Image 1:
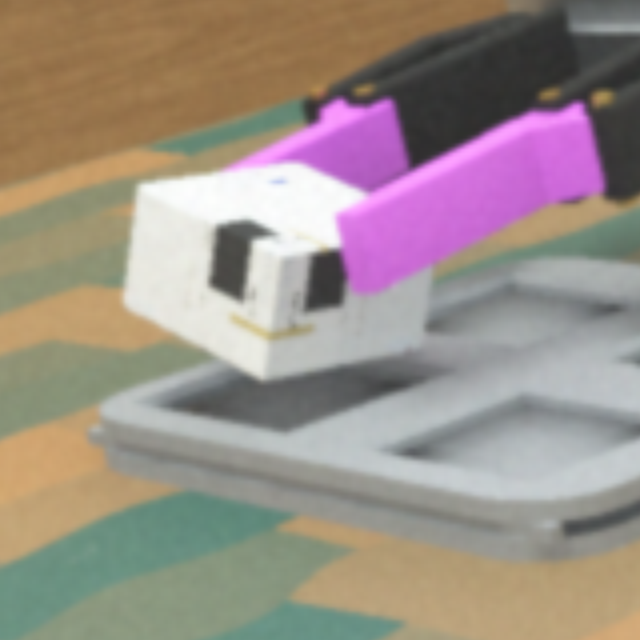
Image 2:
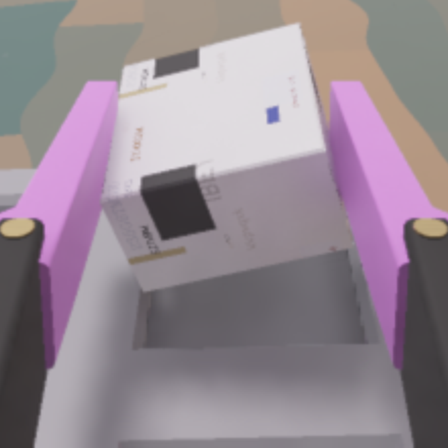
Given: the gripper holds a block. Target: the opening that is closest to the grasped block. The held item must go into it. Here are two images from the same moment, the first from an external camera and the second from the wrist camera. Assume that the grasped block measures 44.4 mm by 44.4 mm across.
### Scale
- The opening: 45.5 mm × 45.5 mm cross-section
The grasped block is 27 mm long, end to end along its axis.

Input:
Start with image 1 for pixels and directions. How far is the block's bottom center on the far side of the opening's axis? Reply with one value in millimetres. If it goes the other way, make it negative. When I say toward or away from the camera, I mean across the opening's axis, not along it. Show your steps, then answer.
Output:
Image 1: bottom at [271, 328], opening at [293, 386]
Image 2: bottom at [243, 191], opening at [251, 256]
Let g be the gap along the axis, d the offset away from image 1's camera, and s the offset to the right in image 1
s ≈ -3.1 mm
In image 1 it looks 12.4 mm out along the axis: 0.97 g + 0.26 d = 12.4
In image 2 it looks -1.5 mm across the axis (right is positive): 0.77 d - 0.64 s = -1.5
Solving: g = 14.0 mm, d = -4.5 mm
=> -4.5
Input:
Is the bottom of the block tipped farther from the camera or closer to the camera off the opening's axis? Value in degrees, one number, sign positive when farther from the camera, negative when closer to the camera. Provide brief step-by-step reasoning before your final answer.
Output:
If it were straight, the block would be seen about 76° from end-on
It's seen about 70° from end-on
Its rear end leans 76 - 70 = 6° closer to the camera, so its bottom points farther from the camera
=> 6
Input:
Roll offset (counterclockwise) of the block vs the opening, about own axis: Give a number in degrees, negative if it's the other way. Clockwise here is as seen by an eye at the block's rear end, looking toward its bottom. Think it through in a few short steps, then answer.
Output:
Across its bottom, its midline runs from [193, 343] to [347, 314]
Matched to the opening, that would run from [193, 343] to [347, 314]
So it's rolled about 0°
=> 0
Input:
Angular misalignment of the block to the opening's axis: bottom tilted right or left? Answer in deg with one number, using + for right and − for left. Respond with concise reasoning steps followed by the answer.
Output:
Bottom at [271, 328]
20 mm back along its center line: [284, 238]
If it were straight, that would be at [260, 235]
The difference has a component of 23.3 px right
At about 4.83 px/mm, that's 23.3 / 4.83 = 4.8 mm
Its rear end leans asin(4.8 / 20) = 14° that way, so its bottom points left
=> -14
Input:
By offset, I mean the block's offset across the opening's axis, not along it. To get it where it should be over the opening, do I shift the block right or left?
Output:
right
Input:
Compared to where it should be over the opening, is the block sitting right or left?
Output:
left
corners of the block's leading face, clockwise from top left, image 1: [126, 307], [280, 280], [417, 349], [263, 381]
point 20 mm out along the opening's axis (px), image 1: [282, 294]
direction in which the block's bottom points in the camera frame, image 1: [-0.13, 0.96, 0.24]
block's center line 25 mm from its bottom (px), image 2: [212, 108]
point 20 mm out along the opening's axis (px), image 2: [249, 184]
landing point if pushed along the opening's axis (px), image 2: [244, 240]
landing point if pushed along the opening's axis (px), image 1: [279, 393]
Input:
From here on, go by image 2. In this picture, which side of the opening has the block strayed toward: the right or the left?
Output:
It has strayed toward the left.
